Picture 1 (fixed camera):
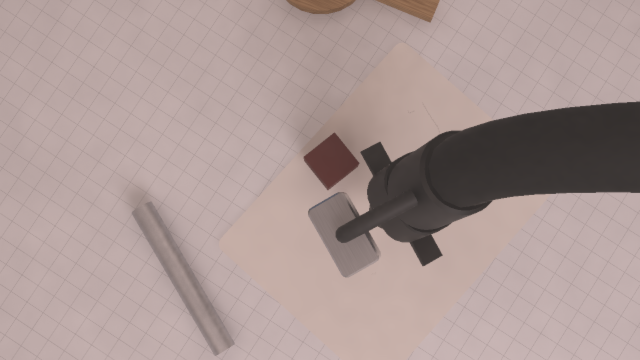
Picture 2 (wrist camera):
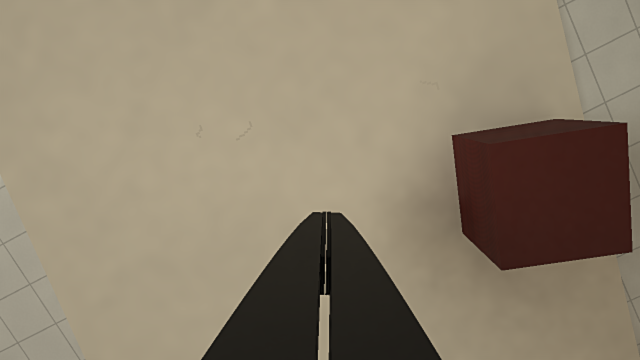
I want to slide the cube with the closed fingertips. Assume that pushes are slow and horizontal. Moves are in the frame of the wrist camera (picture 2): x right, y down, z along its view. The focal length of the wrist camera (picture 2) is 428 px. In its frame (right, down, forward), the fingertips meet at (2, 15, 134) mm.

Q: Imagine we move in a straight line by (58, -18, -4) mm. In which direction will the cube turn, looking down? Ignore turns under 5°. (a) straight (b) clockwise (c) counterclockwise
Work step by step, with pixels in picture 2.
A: The push goes from (326, 229) to (519, 171).
In picture 2, it goes mostly right.
The center of mass is at (531, 186). Projected to the push's height, it's at (554, 196).
The push's line passes above the center of mass.
Pushing right, above the center of mass, turns it clockwise.
Answer: b
